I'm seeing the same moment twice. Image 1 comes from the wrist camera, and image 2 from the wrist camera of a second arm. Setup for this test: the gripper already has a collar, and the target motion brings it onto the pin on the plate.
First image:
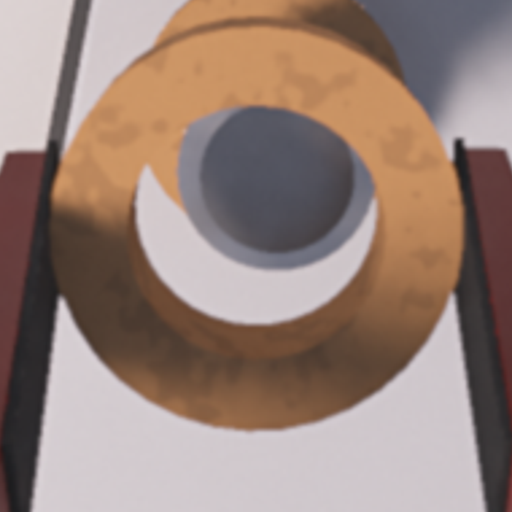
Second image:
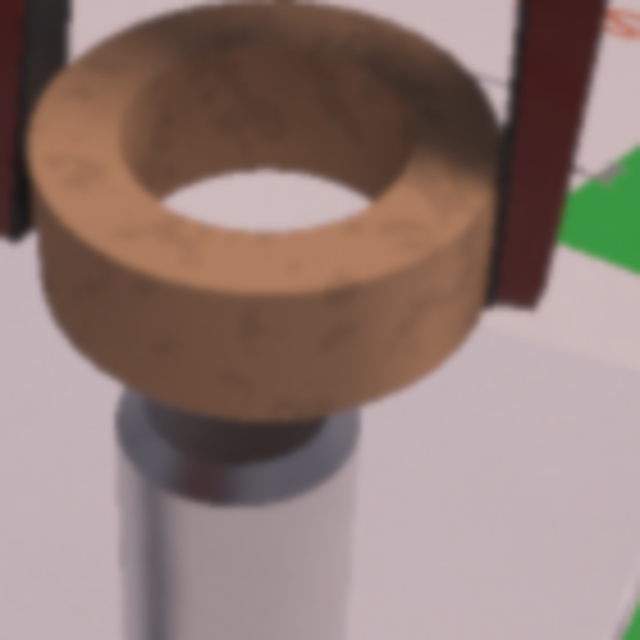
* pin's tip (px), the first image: [277, 177]
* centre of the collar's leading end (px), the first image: [256, 207]
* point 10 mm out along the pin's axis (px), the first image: [279, 198]
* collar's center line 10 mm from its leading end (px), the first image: [256, 232]
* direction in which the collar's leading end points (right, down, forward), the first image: [-0.01, -0.19, 0.98]
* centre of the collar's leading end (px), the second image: [266, 262]
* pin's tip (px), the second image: [238, 396]
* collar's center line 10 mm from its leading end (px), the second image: [266, 139]
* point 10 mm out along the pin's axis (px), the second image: [238, 285]
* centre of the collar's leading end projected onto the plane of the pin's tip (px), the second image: [264, 397]
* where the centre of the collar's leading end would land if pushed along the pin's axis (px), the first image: [256, 181]
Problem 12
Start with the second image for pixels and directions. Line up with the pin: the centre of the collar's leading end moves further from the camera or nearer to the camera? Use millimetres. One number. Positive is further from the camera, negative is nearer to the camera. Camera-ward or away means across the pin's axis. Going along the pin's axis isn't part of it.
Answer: 0.1
